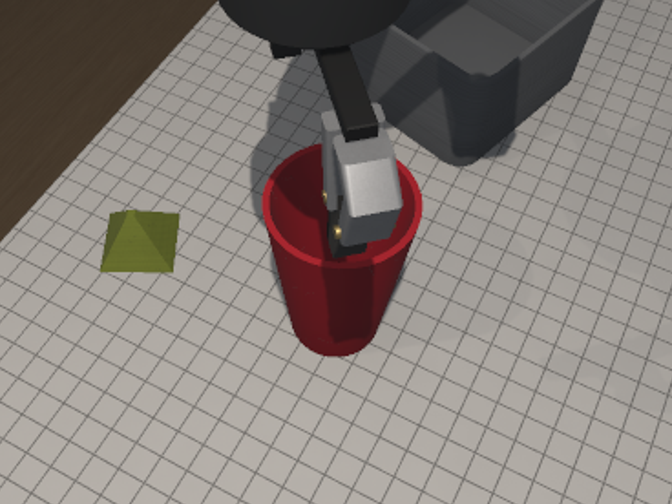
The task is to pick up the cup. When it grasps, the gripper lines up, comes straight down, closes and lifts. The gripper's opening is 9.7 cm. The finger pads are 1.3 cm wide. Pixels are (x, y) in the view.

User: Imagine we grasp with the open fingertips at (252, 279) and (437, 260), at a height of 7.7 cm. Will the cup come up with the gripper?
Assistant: Yes.
